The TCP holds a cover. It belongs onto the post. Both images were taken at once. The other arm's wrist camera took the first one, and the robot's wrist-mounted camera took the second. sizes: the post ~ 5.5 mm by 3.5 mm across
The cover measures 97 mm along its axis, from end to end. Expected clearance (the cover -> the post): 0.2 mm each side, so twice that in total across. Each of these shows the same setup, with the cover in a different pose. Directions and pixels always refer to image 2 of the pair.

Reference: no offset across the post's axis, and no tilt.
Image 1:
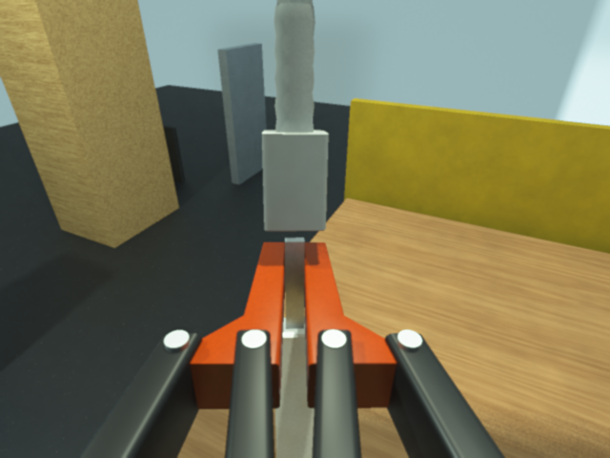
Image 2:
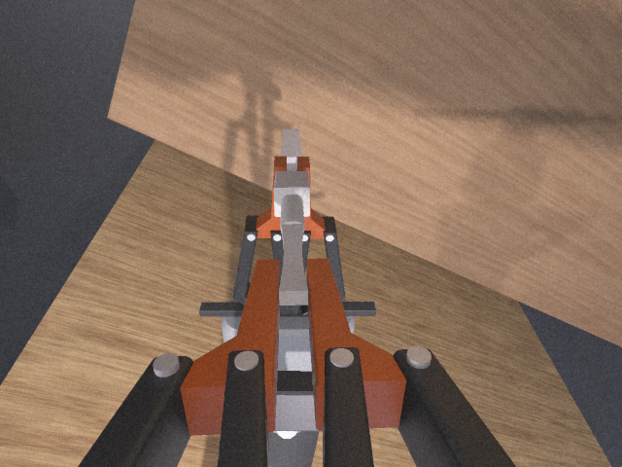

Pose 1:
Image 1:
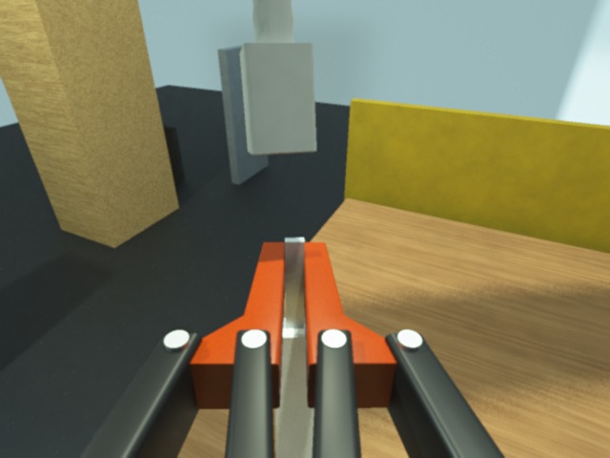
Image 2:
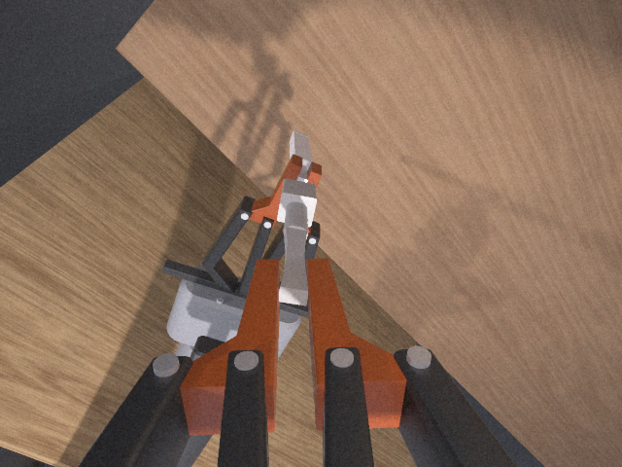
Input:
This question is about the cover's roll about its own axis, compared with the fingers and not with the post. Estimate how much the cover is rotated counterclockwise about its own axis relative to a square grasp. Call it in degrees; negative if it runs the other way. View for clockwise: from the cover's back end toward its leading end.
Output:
-11.2
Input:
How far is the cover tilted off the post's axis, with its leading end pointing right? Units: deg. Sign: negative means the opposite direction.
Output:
1.4
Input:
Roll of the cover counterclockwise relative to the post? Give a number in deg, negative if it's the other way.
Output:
10.2
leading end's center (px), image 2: (297, 194)
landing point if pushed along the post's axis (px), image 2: (296, 178)
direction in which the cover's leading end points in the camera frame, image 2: [-0.02, -0.39, 0.92]
